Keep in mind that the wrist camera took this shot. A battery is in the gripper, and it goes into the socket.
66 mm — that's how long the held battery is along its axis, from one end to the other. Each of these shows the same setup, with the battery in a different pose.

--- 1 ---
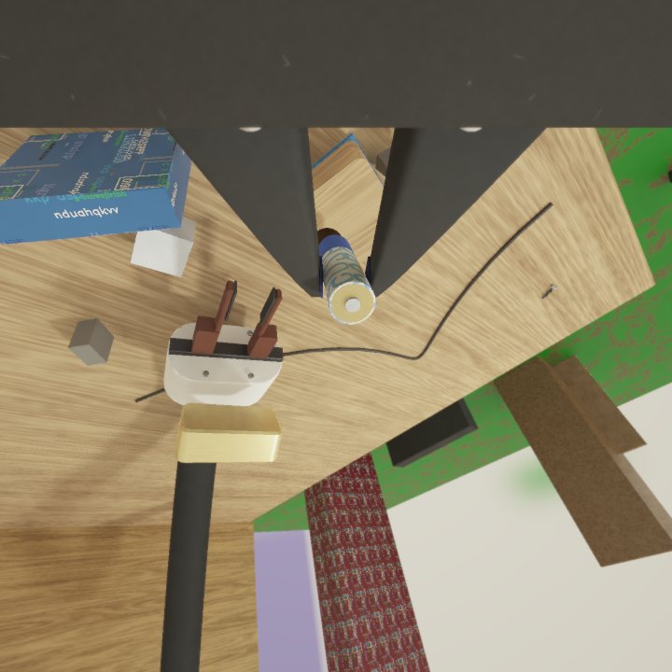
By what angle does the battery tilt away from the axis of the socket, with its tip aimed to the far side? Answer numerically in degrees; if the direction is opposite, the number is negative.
5.8

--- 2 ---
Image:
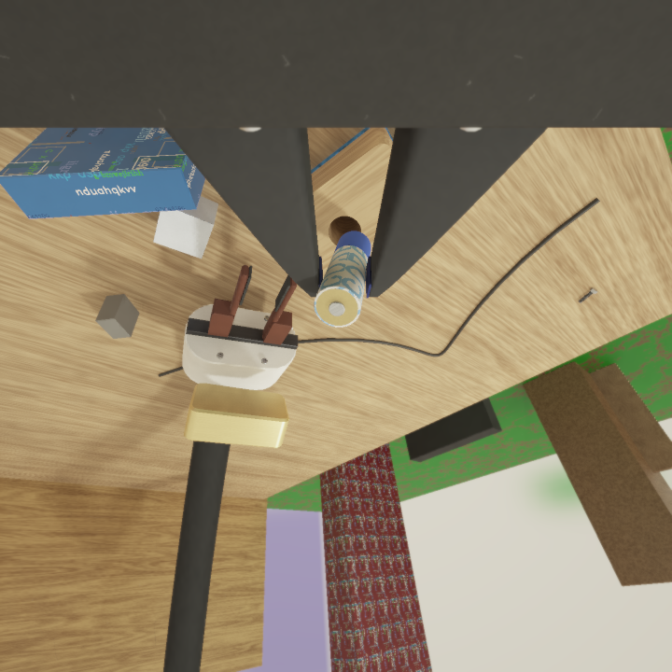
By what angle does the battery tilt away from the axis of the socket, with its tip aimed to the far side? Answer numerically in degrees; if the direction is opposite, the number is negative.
4.5

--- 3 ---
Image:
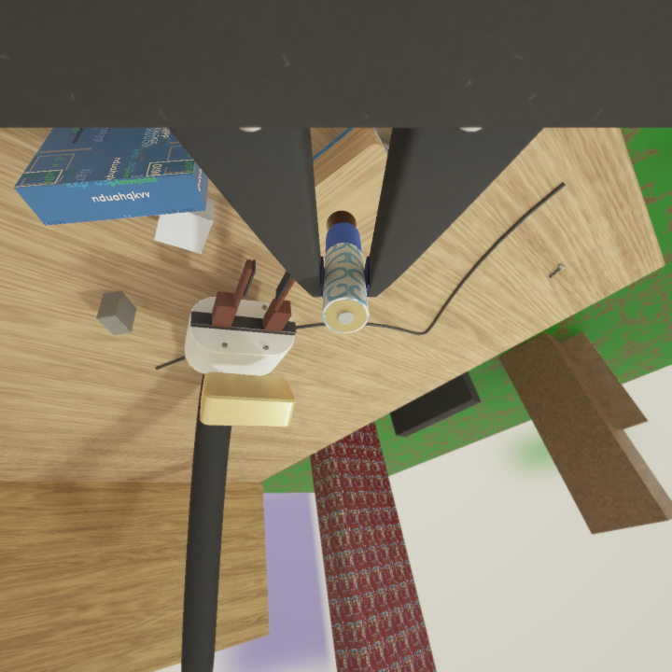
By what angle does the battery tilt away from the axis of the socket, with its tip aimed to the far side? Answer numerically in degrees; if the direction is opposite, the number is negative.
-0.1

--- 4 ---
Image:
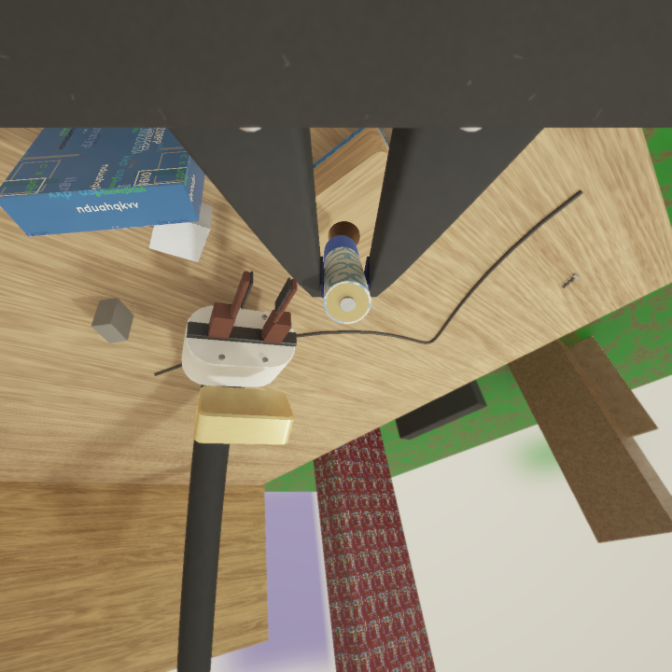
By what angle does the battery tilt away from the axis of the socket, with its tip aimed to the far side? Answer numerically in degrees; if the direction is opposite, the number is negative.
11.8

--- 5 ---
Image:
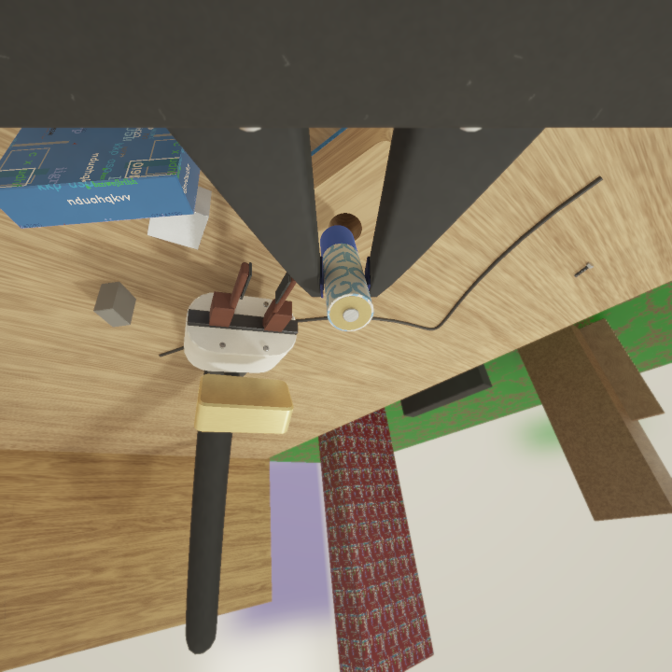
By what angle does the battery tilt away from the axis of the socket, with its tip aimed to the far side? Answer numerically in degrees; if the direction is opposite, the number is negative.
6.9

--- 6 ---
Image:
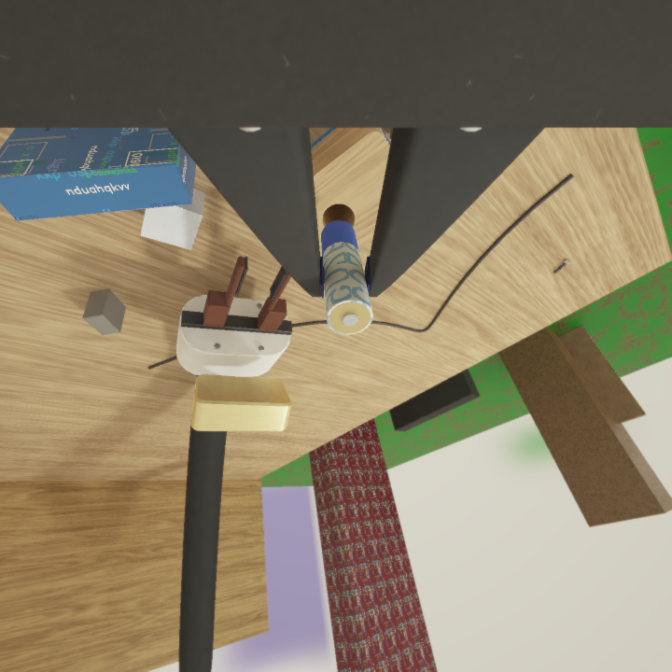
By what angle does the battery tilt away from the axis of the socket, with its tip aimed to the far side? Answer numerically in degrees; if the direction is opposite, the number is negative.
-1.3

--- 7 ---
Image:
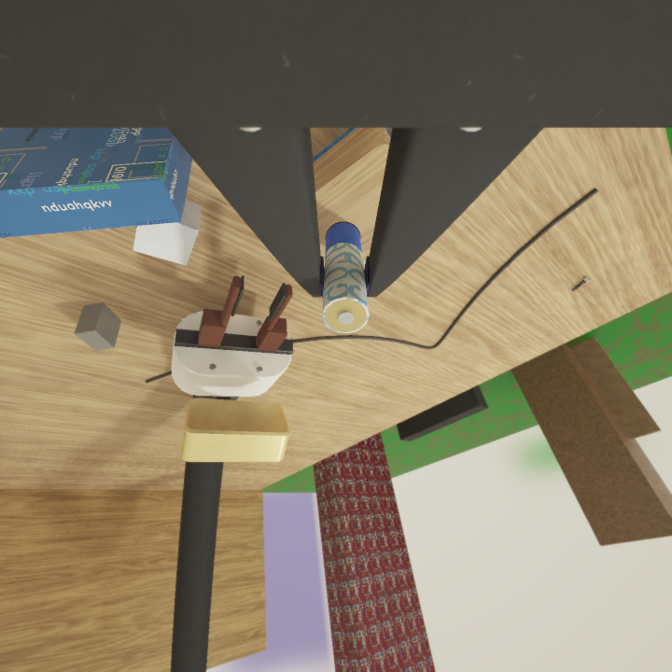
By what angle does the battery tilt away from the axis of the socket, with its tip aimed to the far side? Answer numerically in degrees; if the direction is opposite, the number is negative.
0.0
